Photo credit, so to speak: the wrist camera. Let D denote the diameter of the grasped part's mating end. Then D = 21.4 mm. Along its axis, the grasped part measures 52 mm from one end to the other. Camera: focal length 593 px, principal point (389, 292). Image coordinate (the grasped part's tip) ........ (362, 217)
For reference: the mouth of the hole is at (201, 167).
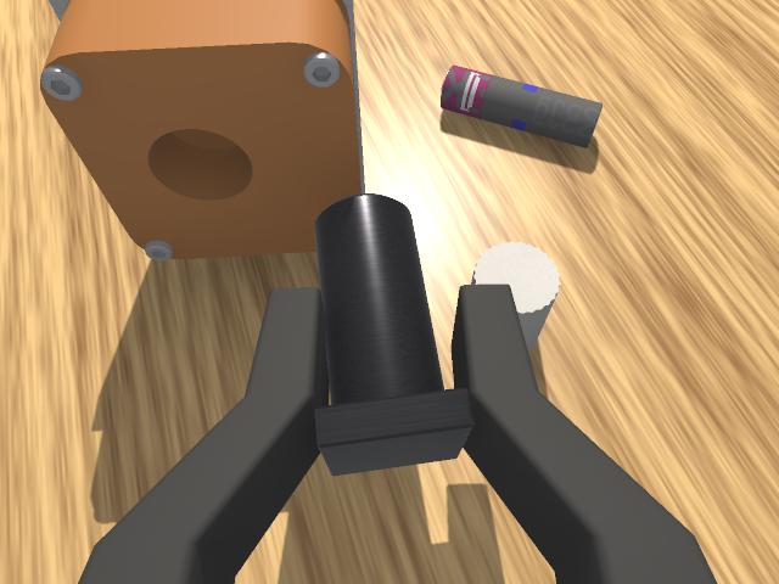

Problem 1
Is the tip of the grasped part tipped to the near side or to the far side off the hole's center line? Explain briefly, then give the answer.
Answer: Tip at (362, 217)
50 mm back along its center line: (394, 444)
If it were straight, that would be at (374, 440)
The difference has a component of 6.5 px to the far side
At about 2.01 px/mm, that's 6.5 / 2.01 = 3.2 mm
Its back end leans asin(3.2 / 50) = 4° that way, so its tip points to the near side
=> Near side

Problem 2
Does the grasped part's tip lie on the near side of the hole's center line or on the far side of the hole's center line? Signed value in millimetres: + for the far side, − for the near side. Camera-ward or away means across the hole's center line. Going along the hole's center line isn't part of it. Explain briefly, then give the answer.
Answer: Tip at (362, 217), hole at (201, 167)
Gap along the axis ≈ 10.2 mm
Pushed straight in, it lands at (360, 182)
Its miss has a component of 4.5 px to the far side
Scale that way ≈ 3.11 px/mm
Offset = 4.5 / 3.11 = 1.4 mm
=> 1.4

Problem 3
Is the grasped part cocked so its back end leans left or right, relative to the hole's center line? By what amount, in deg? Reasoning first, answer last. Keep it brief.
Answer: Tip at (362, 217)
50 mm back along its center line: (394, 444)
If it were straight, that would be at (374, 440)
The difference has a component of 23.1 px right
At about 5.51 px/mm, that's 23.1 / 5.51 = 4.2 mm
Its back end leans asin(4.2 / 50) = 5° that way, so its tip points left
=> 5° right

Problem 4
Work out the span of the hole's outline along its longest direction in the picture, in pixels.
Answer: 106

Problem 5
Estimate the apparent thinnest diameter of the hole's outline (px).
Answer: 69

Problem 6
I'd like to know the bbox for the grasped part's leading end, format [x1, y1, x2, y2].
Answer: [322, 193, 401, 239]

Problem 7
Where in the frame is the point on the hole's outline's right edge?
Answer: (252, 170)

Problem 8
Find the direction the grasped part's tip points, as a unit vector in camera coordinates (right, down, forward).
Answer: [-0.14, -0.88, 0.45]

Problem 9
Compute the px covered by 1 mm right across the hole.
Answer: 4.8

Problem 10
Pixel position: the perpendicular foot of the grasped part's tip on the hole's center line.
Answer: (196, 203)

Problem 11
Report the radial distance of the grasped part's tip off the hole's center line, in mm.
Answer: 34.9
